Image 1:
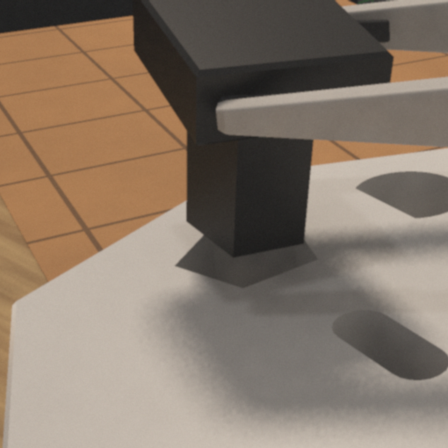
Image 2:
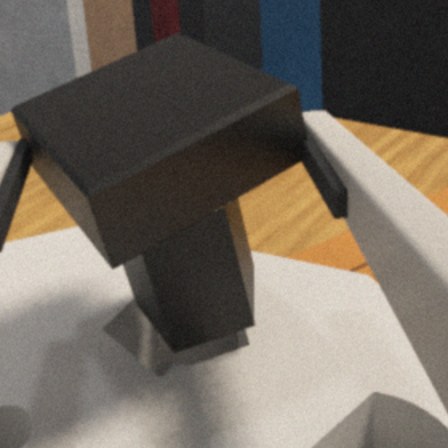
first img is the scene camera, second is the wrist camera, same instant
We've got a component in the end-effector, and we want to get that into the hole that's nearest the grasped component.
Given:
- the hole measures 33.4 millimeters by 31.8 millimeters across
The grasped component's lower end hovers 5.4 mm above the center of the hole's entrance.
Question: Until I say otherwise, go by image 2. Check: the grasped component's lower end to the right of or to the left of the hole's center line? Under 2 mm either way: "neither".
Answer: Right
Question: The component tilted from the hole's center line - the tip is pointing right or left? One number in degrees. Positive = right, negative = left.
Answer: 9
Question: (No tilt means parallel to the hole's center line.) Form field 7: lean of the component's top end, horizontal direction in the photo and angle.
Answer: Left, 9°
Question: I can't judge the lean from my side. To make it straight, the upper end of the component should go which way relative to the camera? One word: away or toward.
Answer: away
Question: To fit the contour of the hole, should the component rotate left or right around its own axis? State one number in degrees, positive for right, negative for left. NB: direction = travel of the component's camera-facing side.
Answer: 11
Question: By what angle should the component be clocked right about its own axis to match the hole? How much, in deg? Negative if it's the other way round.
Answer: 11
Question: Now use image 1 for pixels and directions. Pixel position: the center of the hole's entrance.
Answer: (248, 251)
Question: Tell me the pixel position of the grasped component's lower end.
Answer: (250, 221)
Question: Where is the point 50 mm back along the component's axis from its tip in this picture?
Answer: (260, 29)
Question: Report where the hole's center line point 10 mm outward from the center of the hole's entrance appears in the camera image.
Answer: (244, 214)
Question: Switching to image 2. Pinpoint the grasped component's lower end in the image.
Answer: (200, 299)
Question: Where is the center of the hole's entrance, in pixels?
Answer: (179, 320)
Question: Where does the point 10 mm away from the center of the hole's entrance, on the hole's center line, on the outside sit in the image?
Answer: (175, 282)
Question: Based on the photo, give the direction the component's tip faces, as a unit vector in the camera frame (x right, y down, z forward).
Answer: [0.24, 0.88, 0.41]
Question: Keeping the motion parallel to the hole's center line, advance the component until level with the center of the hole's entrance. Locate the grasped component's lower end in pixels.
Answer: (202, 319)
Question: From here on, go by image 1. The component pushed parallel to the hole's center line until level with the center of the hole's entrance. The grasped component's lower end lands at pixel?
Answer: (252, 242)
